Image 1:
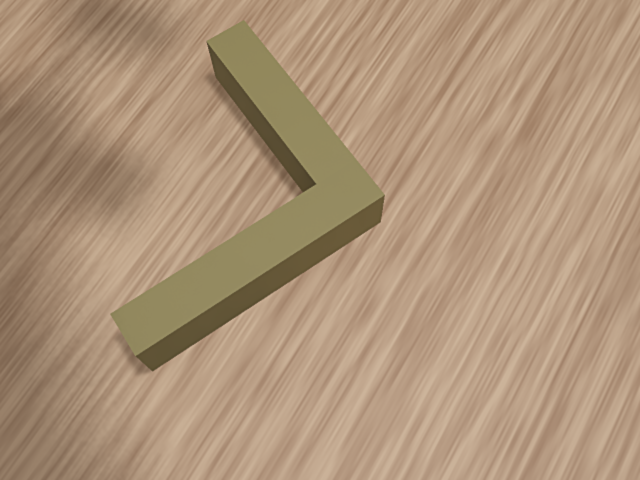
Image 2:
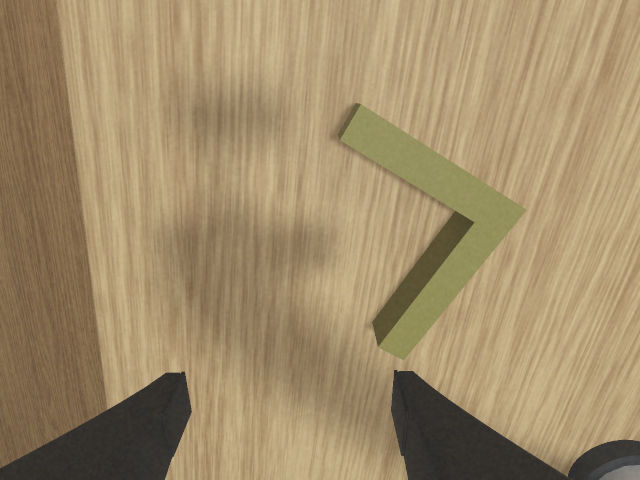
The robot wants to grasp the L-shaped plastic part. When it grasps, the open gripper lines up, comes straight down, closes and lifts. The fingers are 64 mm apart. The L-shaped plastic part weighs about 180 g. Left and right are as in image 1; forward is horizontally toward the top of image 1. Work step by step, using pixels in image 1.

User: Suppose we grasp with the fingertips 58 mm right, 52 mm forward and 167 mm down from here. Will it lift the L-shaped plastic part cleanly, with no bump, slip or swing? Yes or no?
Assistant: Open fingertips: [186, 39] and [286, 76]
Their height above the table: 10 mm
Way in: a finger hits the L-shaped plastic part at [277, 62].
Answer: No
